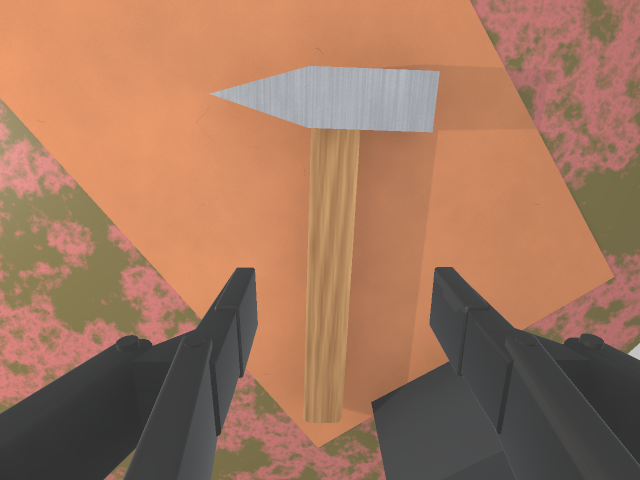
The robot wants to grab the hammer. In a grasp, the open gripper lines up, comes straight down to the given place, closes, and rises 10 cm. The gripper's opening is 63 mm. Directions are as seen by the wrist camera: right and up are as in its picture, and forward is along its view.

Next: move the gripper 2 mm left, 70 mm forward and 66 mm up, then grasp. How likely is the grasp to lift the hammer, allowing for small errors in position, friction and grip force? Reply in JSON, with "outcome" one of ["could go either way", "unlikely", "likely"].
{"outcome": "could go either way"}
